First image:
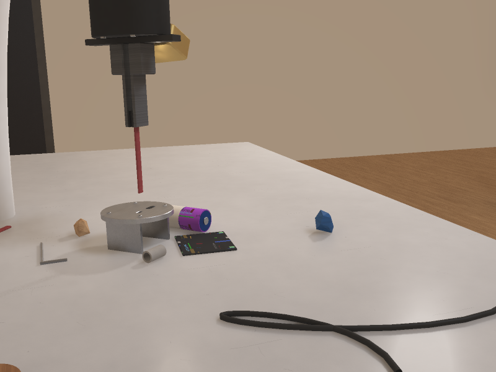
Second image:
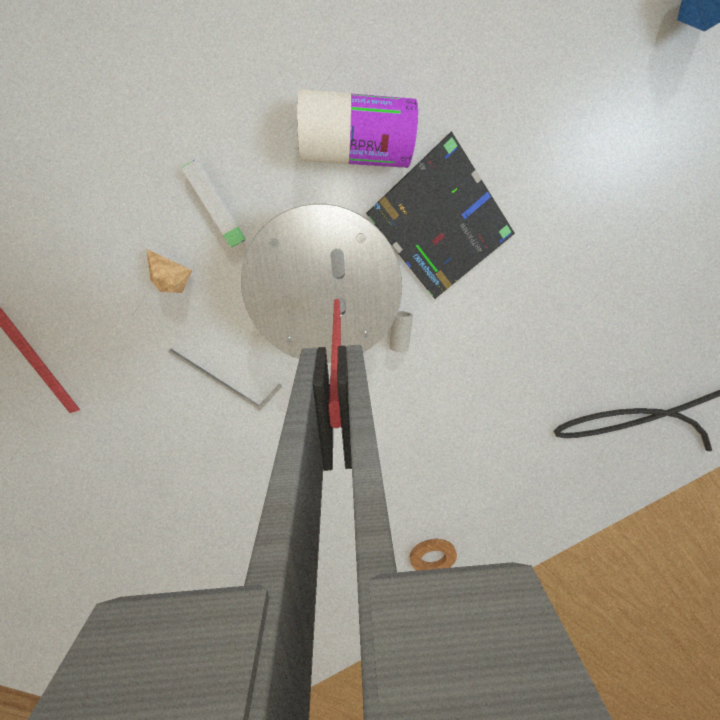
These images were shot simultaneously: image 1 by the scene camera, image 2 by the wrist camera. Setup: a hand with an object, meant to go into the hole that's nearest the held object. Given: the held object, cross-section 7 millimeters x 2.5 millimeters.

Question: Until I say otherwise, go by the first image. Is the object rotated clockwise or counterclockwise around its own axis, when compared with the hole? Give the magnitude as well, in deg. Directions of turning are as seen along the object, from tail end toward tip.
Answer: 0°

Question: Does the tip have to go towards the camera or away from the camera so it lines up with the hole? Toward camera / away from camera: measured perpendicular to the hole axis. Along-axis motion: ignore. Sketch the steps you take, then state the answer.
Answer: The first image: tip at x=140, y=192, hole at x=139, y=212
The second image: tip at x=337, y=306, hole at x=341, y=307
Let g be the gap along the axis, d the offset away from the first image's camera, and s the offset to the right in the first image
s ≈ 2.5 mm
In the first image it looks 19.7 mm out along the axis: 0.97 g + 0.24 d = 19.7
In the second image it looks -0.2 mm out along the axis: 0.29 g - 0.74 d - 0.6 s = -0.2
Solving: g = 18.9 mm, d = 5.7 mm
So: Towards

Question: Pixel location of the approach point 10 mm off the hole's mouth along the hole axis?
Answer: x=138, y=202

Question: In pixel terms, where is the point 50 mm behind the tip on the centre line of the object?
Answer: x=137, y=144

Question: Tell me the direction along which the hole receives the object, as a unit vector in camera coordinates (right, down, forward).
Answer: [0.02, 0.98, 0.20]

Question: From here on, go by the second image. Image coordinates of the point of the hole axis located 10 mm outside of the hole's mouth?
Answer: x=341, y=313

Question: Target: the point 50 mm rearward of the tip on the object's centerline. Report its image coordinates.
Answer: x=336, y=359

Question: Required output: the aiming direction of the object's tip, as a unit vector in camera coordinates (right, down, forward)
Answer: [-0.06, -0.44, 0.90]

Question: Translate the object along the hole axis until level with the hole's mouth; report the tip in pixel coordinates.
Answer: x=337, y=295

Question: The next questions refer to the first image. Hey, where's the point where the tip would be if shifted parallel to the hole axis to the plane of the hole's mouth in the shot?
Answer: x=141, y=210
